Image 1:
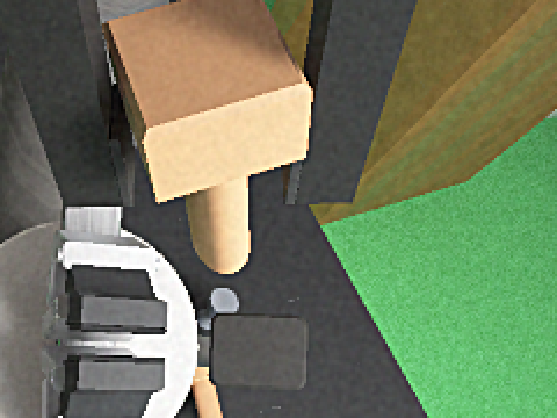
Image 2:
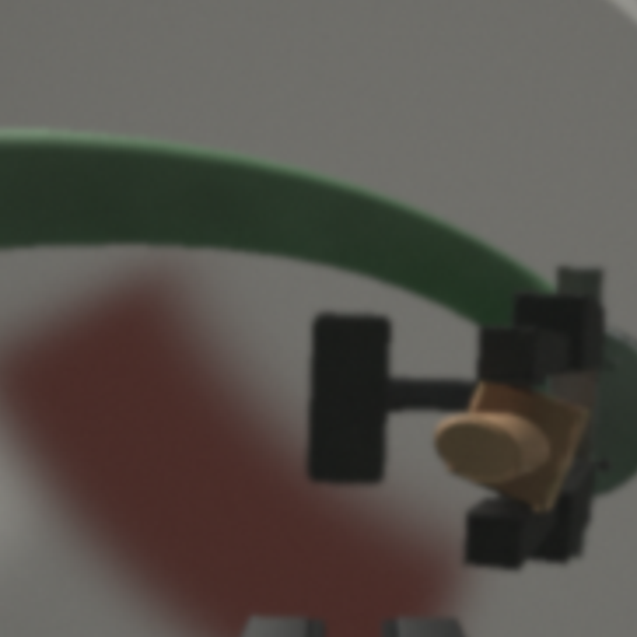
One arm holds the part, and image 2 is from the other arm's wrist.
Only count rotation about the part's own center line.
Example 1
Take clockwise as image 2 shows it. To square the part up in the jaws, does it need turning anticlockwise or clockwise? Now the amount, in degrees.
17° anticlockwise
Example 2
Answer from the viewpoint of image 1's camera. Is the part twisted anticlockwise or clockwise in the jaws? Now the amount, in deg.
17° anticlockwise
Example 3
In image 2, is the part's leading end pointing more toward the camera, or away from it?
Toward
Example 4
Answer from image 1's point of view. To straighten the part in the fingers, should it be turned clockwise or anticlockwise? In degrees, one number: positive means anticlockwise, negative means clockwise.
-17
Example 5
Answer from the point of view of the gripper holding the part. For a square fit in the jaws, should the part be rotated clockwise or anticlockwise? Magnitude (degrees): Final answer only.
17° clockwise
